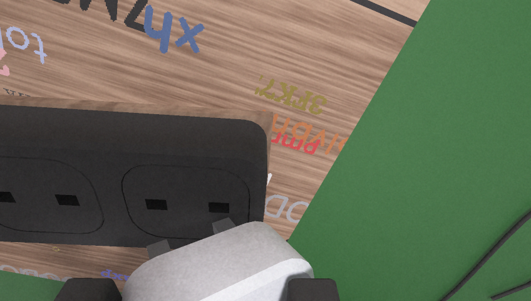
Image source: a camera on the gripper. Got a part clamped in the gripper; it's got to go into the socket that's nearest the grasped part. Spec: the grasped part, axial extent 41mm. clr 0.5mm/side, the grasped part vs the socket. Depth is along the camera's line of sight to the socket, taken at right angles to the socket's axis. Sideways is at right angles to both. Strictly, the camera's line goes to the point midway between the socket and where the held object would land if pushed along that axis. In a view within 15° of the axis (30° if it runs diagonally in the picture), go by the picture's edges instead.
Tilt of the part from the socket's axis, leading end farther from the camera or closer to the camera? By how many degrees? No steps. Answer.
25° farther

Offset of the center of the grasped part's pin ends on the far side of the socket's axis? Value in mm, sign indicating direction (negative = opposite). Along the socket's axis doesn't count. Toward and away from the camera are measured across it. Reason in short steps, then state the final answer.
Leading end at (190, 234), socket at (187, 206)
Gap along the axis ≈ 7.3 mm
Pushed straight in, it lands at (195, 219)
Its miss has a component of 10.6 px farther from the camera
Scale that way ≈ 1.96 px/mm
Offset = 10.6 / 1.96 = 5.4 mm
=> 5.4

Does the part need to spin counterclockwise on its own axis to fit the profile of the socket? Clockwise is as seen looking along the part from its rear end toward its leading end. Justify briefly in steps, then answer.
Across its leading end, its midline runs from (147, 250) to (228, 221)
Matched to the socket, that would run from (146, 248) to (228, 223)
So it's rolled about 4° counterclockwise
=> no

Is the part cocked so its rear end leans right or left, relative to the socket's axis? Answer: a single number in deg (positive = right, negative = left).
23

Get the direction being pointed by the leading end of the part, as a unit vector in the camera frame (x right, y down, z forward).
[-0.50, -0.26, 0.83]

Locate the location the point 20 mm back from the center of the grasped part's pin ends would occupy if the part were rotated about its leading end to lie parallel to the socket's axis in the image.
(174, 291)
